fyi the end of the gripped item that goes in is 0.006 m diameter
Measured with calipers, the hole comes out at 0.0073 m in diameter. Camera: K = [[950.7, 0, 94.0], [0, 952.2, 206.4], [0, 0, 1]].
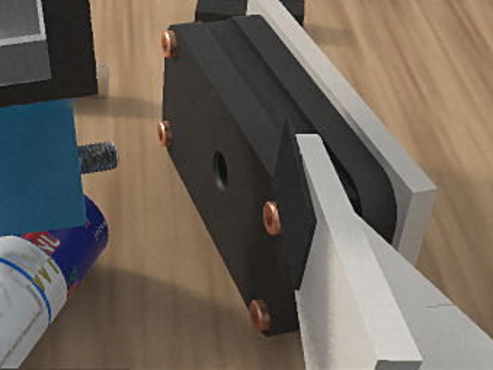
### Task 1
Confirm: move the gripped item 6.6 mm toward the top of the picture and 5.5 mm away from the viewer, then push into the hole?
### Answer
No. That move goes the wrong way. Swing the gripped item's rear end 11° away from the viewer, pivoting on its tip. Shift the gripped item 6.6 mm toward the bottom of the picture and 5.5 mm away from the viewer. Then guide it straight in.

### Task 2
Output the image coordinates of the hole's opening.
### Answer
(220, 170)

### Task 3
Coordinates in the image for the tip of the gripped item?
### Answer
(112, 155)

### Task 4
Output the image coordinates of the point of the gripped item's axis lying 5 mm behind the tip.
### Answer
(90, 158)

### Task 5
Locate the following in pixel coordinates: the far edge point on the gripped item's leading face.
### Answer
(107, 156)

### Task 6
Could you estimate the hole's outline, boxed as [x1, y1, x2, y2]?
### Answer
[214, 154, 226, 187]

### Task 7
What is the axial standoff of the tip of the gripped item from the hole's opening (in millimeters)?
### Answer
23.9

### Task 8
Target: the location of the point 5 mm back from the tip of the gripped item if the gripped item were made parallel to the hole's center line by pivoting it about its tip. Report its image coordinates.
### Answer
(88, 158)

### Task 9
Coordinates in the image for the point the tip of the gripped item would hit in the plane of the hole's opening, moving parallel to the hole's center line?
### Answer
(223, 138)
